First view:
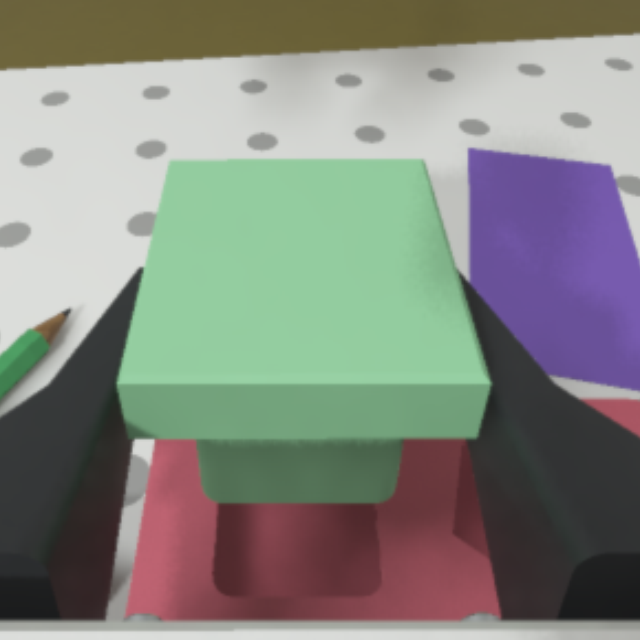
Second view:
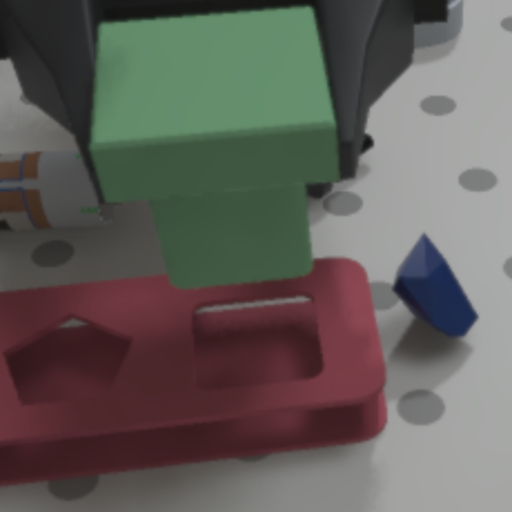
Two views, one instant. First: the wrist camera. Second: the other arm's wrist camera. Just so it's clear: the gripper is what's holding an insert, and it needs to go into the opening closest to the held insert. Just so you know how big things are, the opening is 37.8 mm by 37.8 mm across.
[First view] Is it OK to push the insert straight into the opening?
Yes. It's lined up and straight, so guide it straight in.
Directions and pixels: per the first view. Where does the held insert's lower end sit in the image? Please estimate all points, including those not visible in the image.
[297, 414]
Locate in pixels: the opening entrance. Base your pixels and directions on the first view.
[296, 506]
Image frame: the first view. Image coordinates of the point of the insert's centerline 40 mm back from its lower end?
[299, 279]
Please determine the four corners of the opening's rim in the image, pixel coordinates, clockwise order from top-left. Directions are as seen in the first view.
[223, 432], [367, 432], [385, 596], [210, 596]
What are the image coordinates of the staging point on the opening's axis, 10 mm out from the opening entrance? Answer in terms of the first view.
[296, 483]
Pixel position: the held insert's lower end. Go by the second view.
[239, 239]
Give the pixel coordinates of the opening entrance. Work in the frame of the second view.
[256, 339]
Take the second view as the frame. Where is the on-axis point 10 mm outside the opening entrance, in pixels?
[251, 313]
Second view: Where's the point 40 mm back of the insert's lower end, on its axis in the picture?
[215, 102]
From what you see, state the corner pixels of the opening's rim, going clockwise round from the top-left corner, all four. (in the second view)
[190, 303], [312, 290], [325, 377], [193, 392]
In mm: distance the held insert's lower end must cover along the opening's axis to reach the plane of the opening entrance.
36.5 mm
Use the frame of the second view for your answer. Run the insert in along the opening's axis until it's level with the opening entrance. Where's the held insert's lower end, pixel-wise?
[256, 338]
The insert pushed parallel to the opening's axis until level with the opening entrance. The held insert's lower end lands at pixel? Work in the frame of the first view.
[295, 506]
